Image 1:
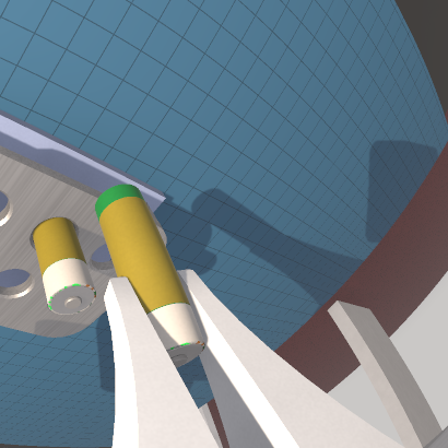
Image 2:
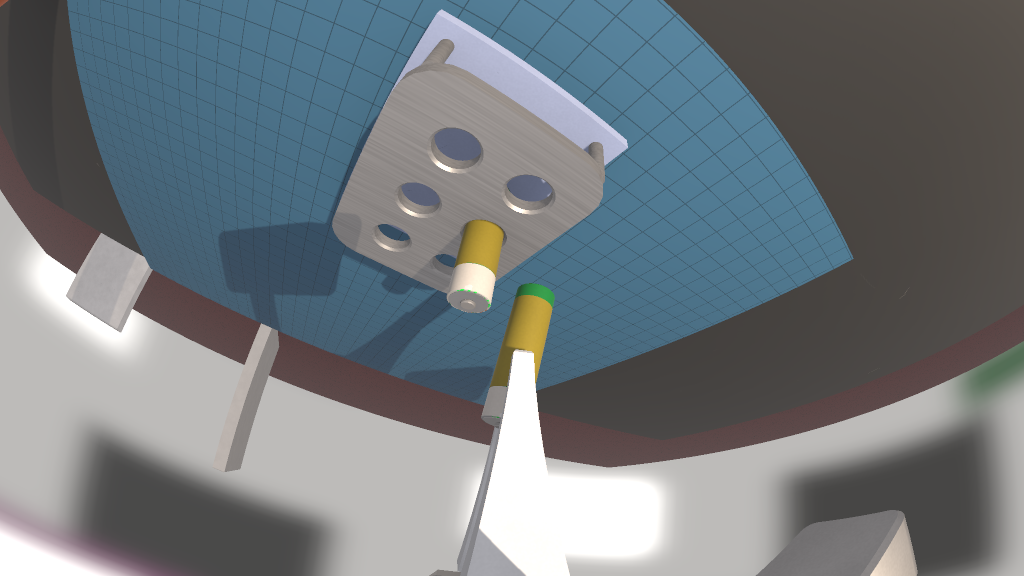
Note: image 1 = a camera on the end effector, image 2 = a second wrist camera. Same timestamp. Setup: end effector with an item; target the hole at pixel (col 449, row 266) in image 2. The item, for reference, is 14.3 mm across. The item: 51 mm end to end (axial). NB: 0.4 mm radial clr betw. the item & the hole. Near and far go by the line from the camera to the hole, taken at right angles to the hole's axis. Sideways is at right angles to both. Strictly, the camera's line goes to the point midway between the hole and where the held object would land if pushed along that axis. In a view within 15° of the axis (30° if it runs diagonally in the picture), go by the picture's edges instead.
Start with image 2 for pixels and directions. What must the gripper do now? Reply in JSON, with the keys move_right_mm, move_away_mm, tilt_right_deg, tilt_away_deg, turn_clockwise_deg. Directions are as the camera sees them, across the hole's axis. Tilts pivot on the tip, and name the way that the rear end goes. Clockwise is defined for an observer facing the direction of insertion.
{"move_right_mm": -34.9, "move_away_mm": 10.6, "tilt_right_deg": 6, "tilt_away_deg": 0, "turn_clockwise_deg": 0}
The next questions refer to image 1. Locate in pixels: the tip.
(117, 201)
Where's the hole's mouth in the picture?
(111, 257)
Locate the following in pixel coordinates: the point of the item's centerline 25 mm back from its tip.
(145, 270)
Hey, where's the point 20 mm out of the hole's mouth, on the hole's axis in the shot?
(127, 299)
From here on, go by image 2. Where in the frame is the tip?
(536, 293)
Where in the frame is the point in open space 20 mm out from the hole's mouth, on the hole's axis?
(438, 309)
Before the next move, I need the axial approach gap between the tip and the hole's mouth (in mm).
12 mm
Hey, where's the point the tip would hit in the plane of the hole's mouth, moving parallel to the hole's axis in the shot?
(538, 268)
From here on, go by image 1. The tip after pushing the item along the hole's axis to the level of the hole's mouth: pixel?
(106, 178)
